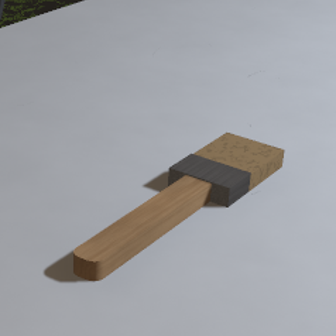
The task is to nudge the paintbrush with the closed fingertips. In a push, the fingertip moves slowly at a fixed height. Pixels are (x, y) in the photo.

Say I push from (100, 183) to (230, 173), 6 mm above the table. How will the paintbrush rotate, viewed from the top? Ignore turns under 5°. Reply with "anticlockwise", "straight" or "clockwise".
clockwise
